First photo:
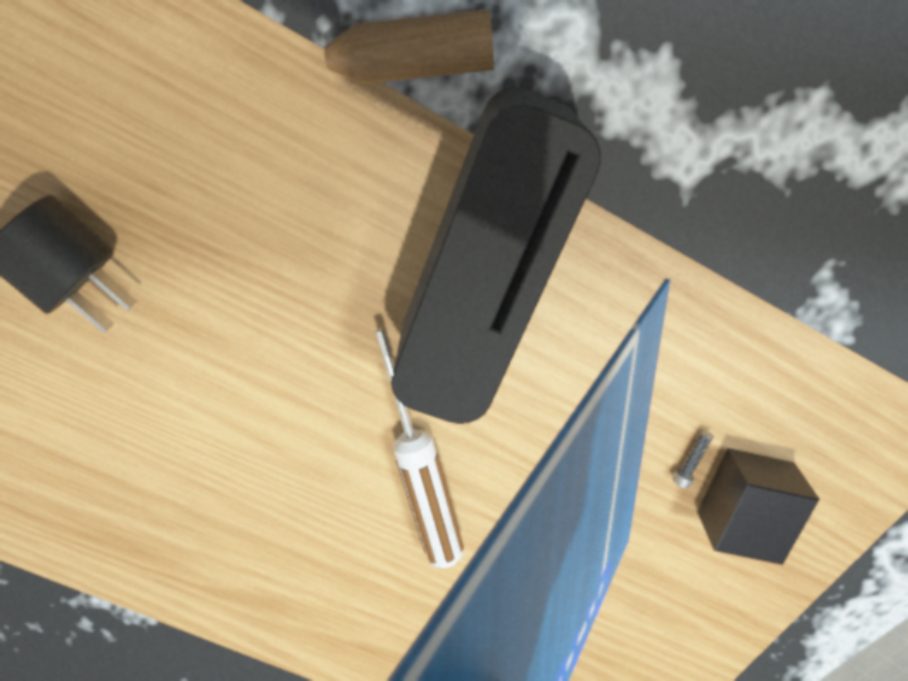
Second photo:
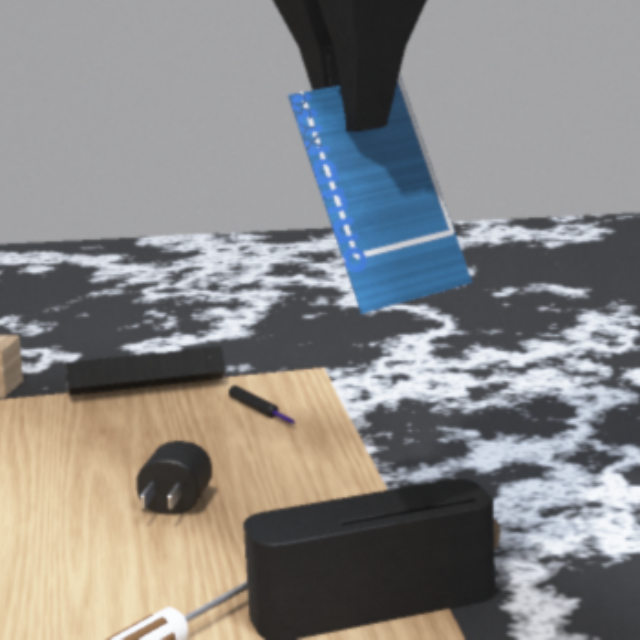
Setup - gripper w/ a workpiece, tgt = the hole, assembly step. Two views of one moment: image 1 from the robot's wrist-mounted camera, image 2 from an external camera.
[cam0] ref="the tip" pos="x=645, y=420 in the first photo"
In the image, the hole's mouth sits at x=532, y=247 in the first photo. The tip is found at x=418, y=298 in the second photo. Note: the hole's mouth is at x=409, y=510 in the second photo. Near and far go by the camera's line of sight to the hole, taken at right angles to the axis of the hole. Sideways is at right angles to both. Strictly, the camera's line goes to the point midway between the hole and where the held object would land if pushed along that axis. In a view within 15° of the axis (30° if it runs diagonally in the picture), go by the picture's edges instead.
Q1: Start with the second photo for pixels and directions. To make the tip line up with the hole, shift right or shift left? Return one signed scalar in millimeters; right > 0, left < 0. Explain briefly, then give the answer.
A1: Tip at x=418, y=298, hole at x=409, y=510
Gap along the axis ≈ 90.1 mm
Pushed straight in, it lands at x=426, y=522
Its miss has a component of 16.8 px right
Scale that way ≈ 2.56 px/mm
Offset = 16.8 / 2.56 = 6.6 mm
=> -6.6
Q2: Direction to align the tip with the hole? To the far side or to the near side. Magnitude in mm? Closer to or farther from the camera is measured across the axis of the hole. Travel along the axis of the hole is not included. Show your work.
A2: The second photo: tip at x=418, y=298, hole at x=409, y=510
The first photo: tip at x=645, y=420, hole at x=532, y=247
Let g be the gap along the axis, d the offset away from the second photo's camera, and s the offset to the right in the second photo
s ≈ 6.6 mm
In the second photo it looks 77.9 mm out along the axis: 0.92 g + 0.4 d = 77.9
In the first photo it looks 34.6 mm out along the axis: 0.32 g - 0.79 d - 0.53 s = 34.6
Solving: g = 89.8 mm, d = -11.8 mm
=> far side, 11.8 mm
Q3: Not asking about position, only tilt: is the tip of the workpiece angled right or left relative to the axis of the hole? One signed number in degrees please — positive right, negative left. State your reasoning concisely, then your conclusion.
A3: Tip at x=418, y=298
50 mm back along its center line: x=375, y=173
If it were straight, that would be at x=413, y=167
The difference has a component of 38.3 px left
At about 2.68 px/mm, that's 38.3 / 2.68 = 14.3 mm
Its tail end leans asin(14.3 / 50) = 17° that way, so its tip points right
=> +17
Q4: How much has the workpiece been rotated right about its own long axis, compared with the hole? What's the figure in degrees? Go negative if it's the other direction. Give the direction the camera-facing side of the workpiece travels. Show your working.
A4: Across its tip, its midline runs from x=364, y=313 to x=469, y=283
Matched to the hole, that would run from x=355, y=317 to x=479, y=278
So it's rolled about 19° right
=> +19
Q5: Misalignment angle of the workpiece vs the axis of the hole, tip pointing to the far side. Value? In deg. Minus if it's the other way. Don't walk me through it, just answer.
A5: -20
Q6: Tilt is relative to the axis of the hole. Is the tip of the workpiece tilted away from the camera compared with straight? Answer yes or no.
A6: no
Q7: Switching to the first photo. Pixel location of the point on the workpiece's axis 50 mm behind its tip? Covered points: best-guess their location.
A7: x=547, y=614
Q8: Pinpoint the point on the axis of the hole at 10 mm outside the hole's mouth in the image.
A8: x=535, y=258
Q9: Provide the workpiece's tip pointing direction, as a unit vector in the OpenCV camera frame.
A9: [0.44, -0.39, 0.80]
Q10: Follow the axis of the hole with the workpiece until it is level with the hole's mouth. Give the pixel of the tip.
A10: x=578, y=256
